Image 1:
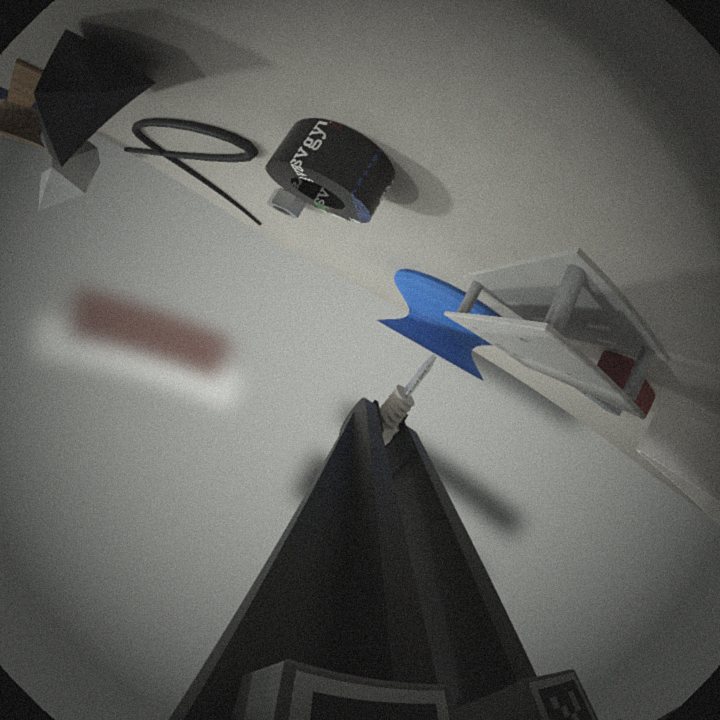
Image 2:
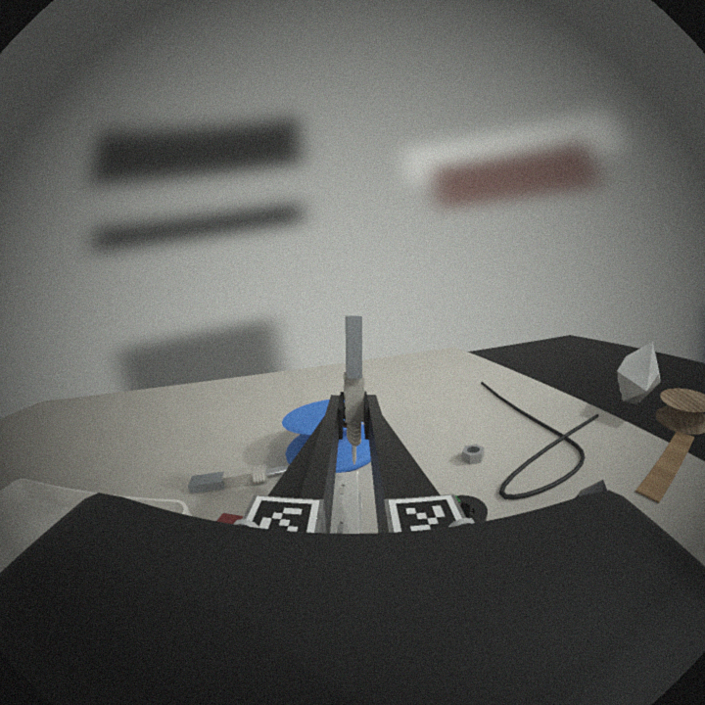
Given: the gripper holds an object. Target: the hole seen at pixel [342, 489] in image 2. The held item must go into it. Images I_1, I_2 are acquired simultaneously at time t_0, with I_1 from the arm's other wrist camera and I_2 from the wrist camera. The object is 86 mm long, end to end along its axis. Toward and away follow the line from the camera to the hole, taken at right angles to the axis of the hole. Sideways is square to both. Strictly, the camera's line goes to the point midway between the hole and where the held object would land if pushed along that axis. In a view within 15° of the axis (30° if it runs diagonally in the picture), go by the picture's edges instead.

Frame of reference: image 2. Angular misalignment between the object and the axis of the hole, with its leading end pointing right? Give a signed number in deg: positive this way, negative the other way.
-8
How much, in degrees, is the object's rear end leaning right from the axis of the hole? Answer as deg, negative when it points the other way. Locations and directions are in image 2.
+8
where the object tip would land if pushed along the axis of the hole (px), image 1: (456, 316)
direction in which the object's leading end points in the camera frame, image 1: [0.58, -0.80, -0.15]
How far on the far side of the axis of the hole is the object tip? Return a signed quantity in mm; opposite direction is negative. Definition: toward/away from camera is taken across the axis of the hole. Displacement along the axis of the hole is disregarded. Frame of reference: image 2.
+2
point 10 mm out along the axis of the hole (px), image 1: (467, 353)
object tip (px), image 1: (434, 355)
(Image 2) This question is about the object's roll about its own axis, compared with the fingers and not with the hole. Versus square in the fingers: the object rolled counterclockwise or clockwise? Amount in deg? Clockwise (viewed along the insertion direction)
6° counterclockwise
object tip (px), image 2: (353, 462)
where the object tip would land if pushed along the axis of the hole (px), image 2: (357, 484)
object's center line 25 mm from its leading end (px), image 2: (353, 425)
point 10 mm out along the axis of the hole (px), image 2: (339, 476)
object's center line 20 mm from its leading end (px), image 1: (402, 398)
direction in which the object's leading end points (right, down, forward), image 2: [0.01, 0.99, 0.16]
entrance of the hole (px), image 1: (479, 330)
